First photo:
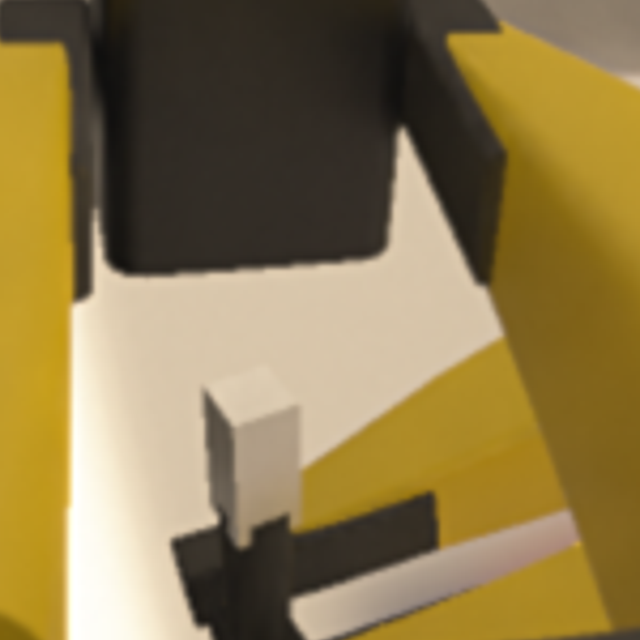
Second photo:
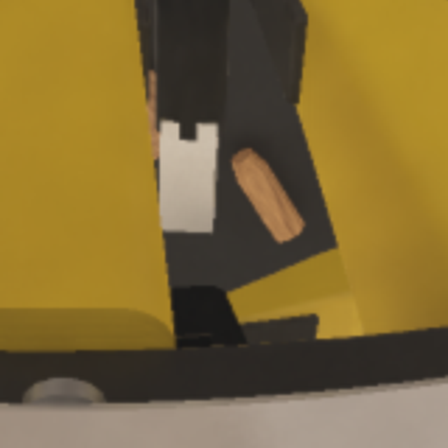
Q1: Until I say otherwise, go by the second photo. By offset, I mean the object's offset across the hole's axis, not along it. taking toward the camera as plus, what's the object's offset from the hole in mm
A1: -3 mm
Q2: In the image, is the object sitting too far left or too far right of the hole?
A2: Left
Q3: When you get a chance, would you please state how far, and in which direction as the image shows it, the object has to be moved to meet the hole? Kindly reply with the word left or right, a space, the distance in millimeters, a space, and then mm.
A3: right 2 mm
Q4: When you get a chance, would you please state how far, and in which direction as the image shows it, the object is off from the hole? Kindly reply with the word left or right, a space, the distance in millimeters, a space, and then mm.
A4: left 2 mm
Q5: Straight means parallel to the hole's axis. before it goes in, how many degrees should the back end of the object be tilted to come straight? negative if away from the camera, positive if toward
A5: -5°
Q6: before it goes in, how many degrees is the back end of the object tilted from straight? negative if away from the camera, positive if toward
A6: +5°
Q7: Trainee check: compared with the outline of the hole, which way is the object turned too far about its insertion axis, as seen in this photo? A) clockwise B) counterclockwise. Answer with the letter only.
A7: A
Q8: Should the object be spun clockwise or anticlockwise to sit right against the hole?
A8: anticlockwise
